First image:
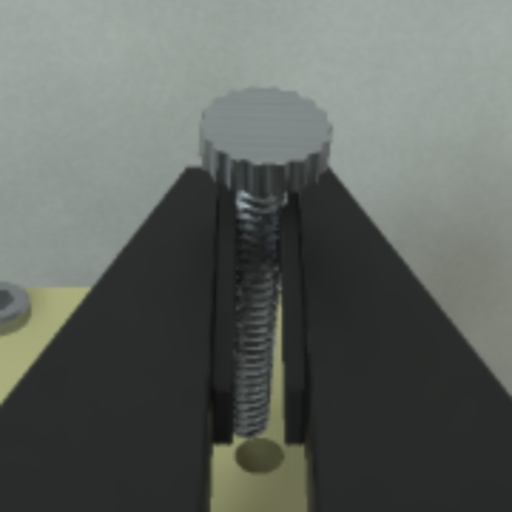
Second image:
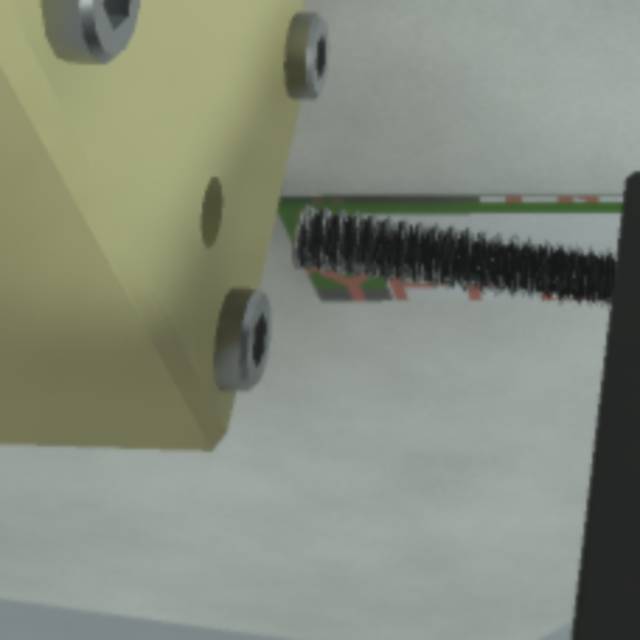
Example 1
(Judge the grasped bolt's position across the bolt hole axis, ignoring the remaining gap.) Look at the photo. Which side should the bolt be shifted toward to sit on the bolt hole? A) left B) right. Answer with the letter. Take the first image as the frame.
B
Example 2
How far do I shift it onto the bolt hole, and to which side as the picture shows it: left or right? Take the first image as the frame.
1.2 mm to the right
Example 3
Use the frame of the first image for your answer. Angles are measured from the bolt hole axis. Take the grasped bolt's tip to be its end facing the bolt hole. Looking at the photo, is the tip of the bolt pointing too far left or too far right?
It's pointing too far left.
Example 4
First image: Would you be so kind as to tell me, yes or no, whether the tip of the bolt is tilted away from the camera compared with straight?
Yes
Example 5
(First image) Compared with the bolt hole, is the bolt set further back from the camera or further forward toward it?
Further forward
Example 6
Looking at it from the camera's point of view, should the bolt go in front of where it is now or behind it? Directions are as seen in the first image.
behind
